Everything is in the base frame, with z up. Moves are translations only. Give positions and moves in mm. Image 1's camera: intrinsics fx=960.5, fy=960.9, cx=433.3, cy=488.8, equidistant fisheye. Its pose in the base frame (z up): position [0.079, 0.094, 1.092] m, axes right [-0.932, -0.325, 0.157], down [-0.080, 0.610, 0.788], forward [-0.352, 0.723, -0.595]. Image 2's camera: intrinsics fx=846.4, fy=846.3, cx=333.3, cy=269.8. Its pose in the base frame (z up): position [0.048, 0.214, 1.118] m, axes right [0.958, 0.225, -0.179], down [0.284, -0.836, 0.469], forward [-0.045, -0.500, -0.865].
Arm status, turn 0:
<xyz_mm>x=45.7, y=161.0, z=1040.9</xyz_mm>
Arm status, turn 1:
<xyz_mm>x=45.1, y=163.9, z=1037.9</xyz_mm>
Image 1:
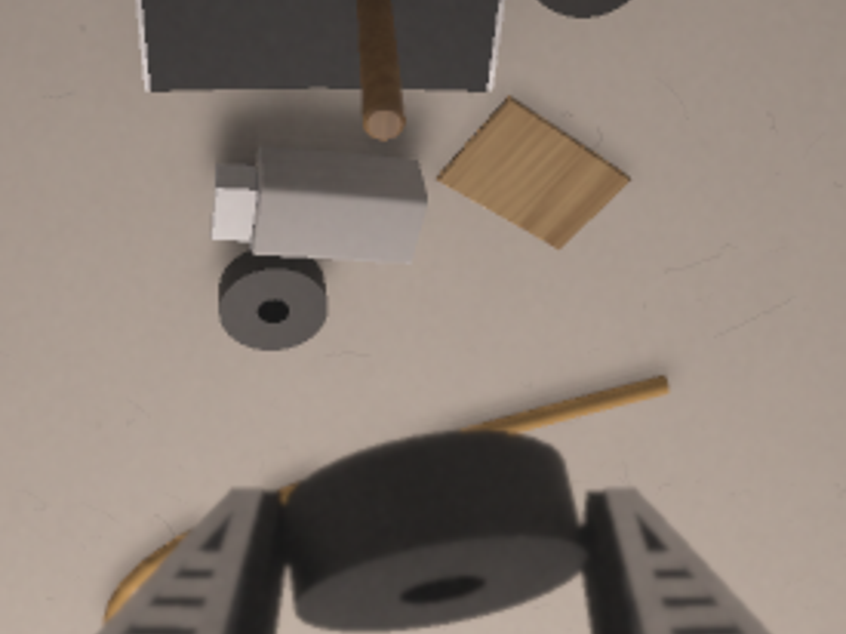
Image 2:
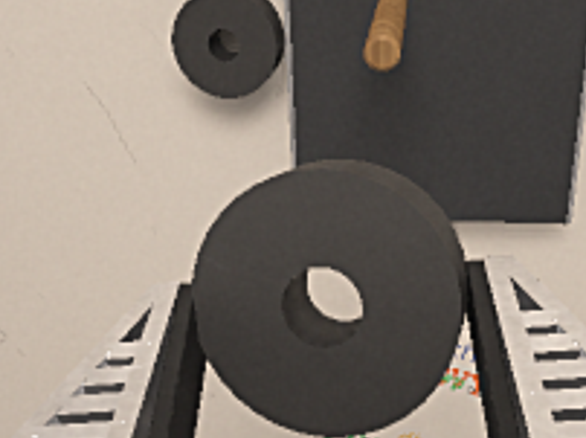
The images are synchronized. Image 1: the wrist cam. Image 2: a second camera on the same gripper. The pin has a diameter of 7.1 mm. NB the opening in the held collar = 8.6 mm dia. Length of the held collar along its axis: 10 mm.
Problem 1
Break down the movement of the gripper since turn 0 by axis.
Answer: x=-0.6, y=2.9, z=-3.0
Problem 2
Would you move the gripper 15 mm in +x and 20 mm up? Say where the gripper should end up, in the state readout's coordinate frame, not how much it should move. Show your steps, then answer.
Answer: Now at x=45.1, y=163.9, z=1037.9
Move by x=15.0, y=0.0, z=20.0
x: 45.1 + 15.0 = 60.1
y: 163.9 + 0.0 = 163.9
z: 1037.9 + 20.0 = 1057.9
Final answer: x=60.1, y=163.9, z=1057.9
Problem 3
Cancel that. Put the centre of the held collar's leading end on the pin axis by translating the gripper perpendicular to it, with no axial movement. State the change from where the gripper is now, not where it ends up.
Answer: x=-1.6, y=6.0, z=0.0
